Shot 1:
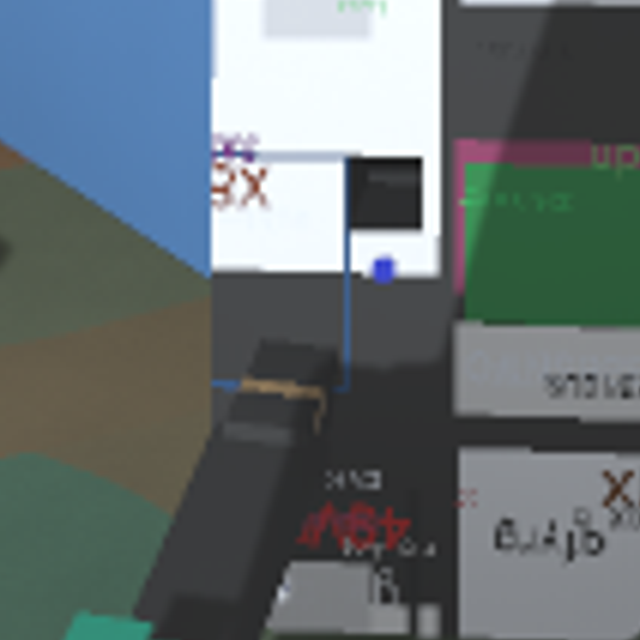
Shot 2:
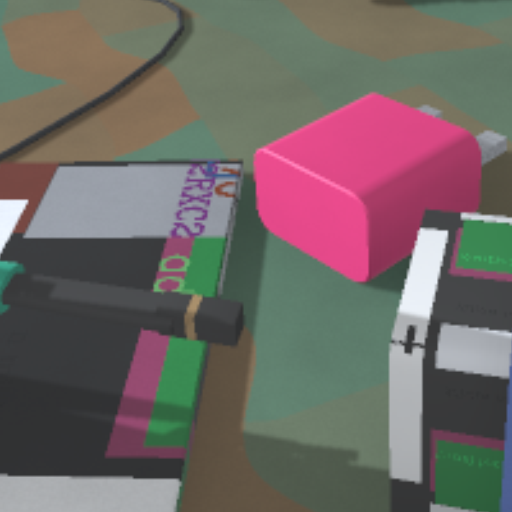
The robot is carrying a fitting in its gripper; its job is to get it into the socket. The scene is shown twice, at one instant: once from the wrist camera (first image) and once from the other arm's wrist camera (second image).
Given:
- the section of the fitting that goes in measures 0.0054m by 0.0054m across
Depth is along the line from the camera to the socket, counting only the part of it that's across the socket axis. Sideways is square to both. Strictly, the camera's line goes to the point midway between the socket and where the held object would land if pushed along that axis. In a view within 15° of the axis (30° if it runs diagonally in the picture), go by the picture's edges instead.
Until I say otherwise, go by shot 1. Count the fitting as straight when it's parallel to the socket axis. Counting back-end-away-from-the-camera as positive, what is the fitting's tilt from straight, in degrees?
-3.1 degrees

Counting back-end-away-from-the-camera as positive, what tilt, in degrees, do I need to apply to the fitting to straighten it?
3.1 degrees

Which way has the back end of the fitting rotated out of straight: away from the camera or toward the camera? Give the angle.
Toward the camera, 3.1°

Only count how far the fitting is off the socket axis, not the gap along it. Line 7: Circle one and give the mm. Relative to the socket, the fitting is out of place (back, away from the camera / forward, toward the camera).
Back, away from the camera, 2.5 mm
